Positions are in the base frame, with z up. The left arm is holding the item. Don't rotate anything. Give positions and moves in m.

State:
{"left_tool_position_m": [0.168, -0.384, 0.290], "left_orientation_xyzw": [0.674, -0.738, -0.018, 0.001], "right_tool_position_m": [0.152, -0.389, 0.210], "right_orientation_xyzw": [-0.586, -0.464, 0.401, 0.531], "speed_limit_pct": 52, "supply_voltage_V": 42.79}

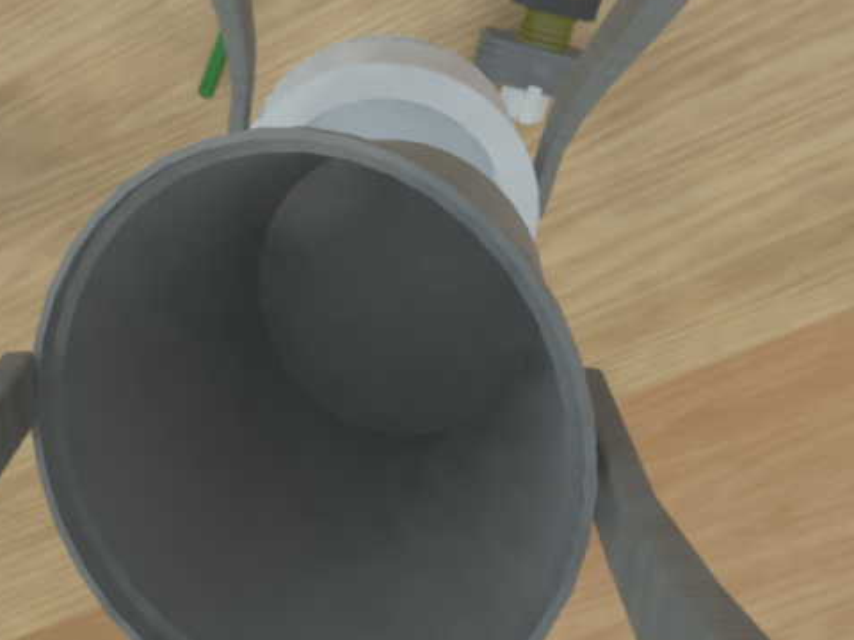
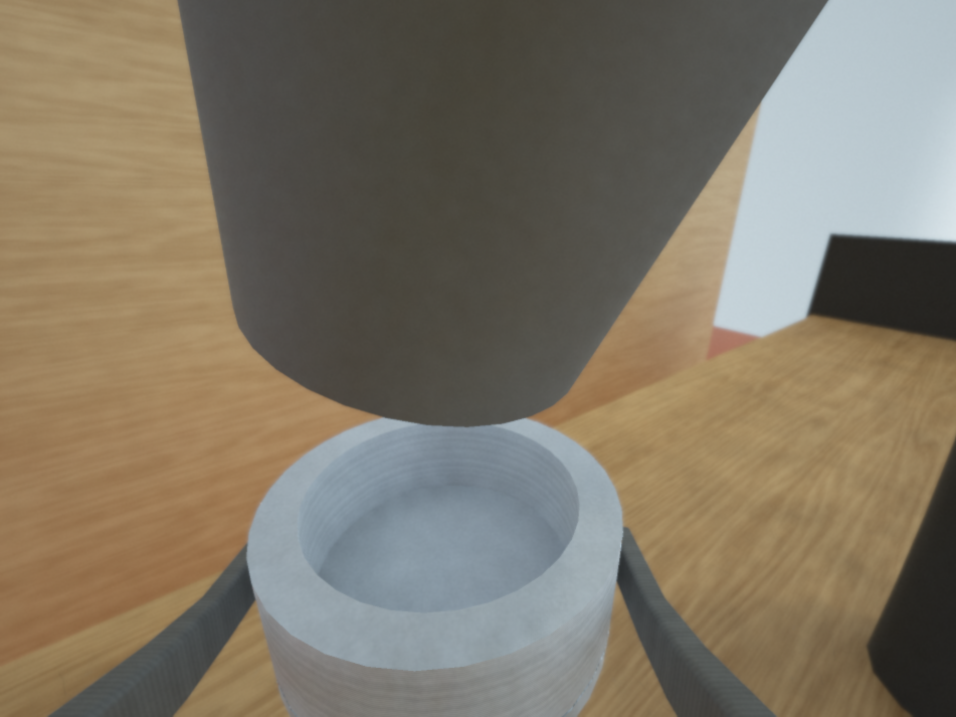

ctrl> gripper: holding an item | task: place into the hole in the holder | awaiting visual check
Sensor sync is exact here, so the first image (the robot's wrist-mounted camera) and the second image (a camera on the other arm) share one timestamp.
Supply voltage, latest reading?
42.79 V
